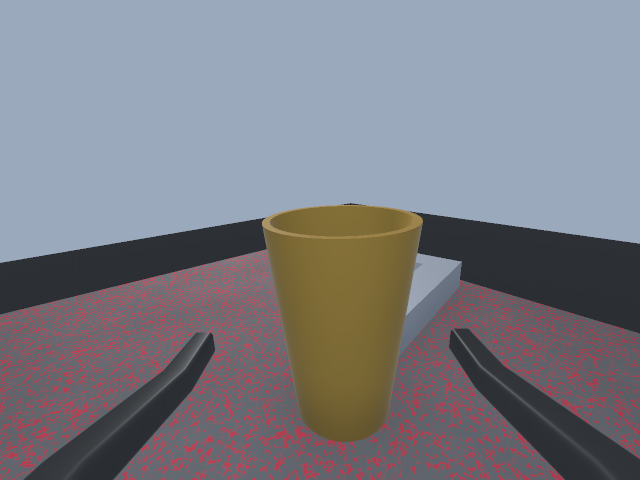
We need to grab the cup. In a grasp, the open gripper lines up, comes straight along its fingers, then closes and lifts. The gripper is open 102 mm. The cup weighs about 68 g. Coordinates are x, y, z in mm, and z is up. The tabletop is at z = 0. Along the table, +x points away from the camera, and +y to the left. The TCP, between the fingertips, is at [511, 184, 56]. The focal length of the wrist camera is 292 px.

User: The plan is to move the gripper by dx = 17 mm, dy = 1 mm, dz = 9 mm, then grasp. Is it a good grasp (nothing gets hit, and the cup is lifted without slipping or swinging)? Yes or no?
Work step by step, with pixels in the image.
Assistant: Open fingertips: [221, 305] and [433, 301]
Their height above the table: 64 mm
Way in: clear.
The fingers overlap it by 25 mm from their tips.
Width at the pads: 61 mm
Once gripped, the pads press on it about 20° from head-on.
Weight: about 68 g
Center of mass: [341, 320]
The pads can hold that.
Answer: Yes
